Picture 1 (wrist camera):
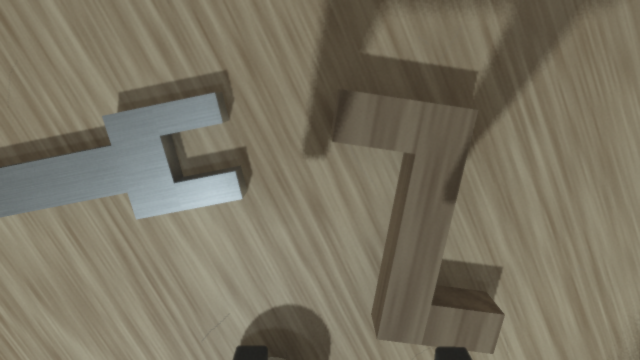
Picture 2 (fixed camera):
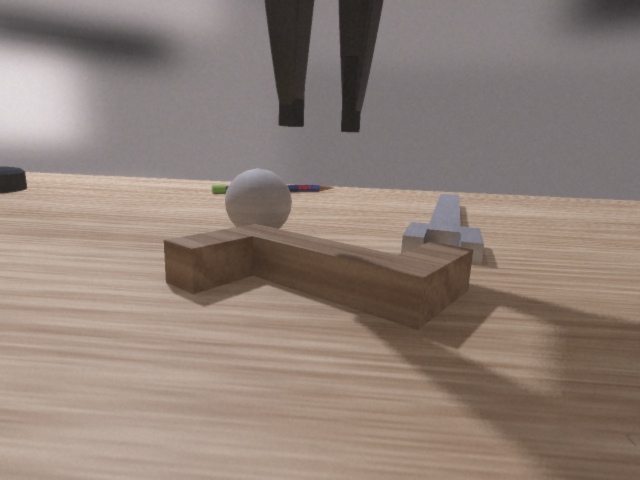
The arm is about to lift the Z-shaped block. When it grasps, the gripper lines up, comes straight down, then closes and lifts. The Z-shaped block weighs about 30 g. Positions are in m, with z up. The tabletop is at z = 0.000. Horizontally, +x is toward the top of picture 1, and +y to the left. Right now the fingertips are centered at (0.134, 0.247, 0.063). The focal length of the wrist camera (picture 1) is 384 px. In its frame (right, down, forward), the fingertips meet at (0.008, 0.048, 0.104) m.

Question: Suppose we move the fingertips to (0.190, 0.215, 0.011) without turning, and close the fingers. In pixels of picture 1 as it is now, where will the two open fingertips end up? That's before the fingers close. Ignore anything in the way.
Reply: (370, 127) and (491, 128)

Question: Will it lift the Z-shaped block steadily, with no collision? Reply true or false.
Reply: false

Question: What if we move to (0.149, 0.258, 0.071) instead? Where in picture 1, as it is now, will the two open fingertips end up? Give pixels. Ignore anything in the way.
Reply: (219, 324) and (405, 326)

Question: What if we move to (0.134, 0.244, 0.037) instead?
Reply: (288, 303) and (421, 304)
